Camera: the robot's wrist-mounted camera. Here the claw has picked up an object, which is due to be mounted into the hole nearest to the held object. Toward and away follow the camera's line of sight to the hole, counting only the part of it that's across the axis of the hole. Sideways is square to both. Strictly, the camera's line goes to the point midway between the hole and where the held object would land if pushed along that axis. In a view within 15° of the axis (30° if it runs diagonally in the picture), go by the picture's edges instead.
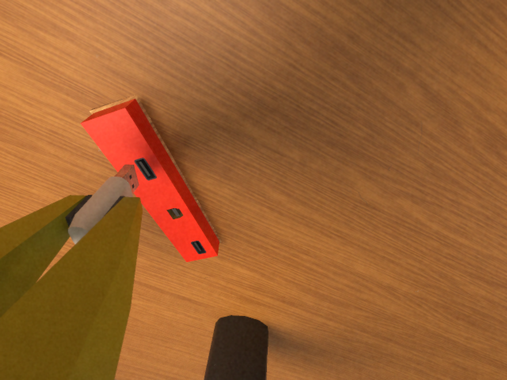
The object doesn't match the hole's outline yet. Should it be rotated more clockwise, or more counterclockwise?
It should be rotated more counterclockwise.
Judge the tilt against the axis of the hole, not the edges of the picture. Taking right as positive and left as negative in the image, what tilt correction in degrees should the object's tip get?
-3.5°
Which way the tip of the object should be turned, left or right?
It should be turned to the left.
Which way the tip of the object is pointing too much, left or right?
It points too much to the right.
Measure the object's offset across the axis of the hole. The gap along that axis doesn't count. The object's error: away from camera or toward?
Toward the camera.
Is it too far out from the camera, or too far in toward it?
Too far in toward the camera, 3.0 mm.
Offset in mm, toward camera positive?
3.0 mm
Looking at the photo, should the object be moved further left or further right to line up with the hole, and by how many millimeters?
Further right, 4.1 mm
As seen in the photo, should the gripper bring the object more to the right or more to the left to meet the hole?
It should bring it more to the right.
